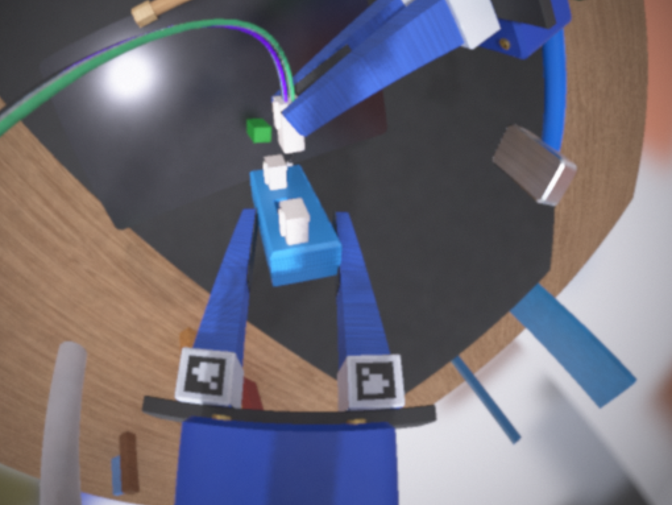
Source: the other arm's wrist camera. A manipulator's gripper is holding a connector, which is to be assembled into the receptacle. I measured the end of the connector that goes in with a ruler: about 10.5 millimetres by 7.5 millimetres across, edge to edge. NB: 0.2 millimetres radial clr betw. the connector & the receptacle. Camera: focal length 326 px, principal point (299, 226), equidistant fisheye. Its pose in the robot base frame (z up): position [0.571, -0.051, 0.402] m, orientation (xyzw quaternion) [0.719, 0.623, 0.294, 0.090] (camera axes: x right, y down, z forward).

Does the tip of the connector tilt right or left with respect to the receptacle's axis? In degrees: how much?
Right, 2.0 degrees

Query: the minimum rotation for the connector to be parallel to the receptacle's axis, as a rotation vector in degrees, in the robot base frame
[0, 0, -2]

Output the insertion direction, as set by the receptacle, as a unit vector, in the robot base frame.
[1.00, 0.00, -0.10]

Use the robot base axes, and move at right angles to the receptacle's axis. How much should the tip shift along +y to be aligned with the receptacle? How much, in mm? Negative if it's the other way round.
-3.8

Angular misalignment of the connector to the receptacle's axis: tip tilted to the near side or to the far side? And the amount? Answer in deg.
Far side, 0.9 degrees

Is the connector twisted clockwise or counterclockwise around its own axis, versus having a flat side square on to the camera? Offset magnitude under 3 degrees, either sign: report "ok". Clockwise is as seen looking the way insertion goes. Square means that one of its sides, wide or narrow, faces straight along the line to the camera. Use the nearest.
Counterclockwise

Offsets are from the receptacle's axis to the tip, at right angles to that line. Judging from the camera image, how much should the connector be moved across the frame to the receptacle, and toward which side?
3.7 mm toward the left

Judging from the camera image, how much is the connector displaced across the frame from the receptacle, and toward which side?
3.7 mm toward the right

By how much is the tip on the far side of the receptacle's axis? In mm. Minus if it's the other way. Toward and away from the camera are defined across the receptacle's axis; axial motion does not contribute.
1.1
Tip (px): (291, 146)
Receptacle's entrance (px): (284, 205)
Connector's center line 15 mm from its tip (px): (288, 108)
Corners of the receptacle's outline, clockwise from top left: (273, 199), (291, 197), (297, 211), (277, 214)
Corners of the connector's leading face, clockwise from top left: (278, 142), (297, 139), (304, 150), (284, 153)
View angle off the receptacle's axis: 56.3 degrees
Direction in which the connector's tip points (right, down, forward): [0.05, 0.78, 0.62]
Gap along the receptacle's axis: 25.8 mm
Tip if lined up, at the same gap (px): (281, 148)
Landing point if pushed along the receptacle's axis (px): (293, 203)
